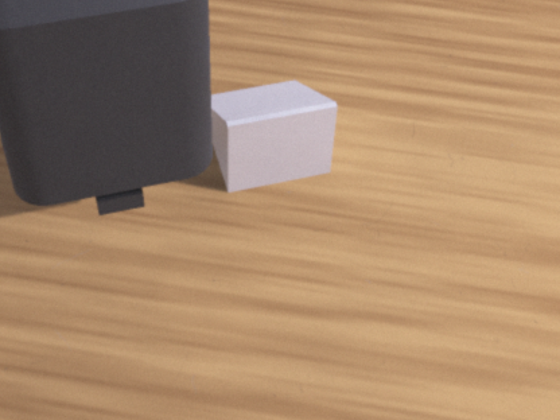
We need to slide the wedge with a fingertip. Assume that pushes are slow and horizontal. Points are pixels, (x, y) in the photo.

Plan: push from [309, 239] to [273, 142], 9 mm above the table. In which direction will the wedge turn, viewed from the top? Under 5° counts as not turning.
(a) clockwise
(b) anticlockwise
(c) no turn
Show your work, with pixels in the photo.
In the photo, it goes mostly up.
The center of mass is at [268, 126].
The push's line passes through the center of mass.
Pushing up, through the center of mass, slides it with almost no turn.
Answer: c
